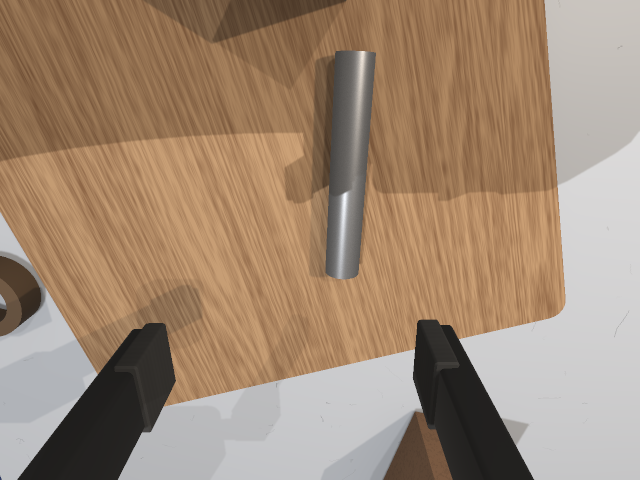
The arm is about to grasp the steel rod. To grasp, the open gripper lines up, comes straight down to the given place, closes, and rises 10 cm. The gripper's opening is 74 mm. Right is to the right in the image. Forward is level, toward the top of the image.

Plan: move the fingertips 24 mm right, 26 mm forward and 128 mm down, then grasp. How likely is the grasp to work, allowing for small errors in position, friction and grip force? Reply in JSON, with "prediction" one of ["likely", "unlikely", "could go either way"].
{"prediction": "could go either way"}
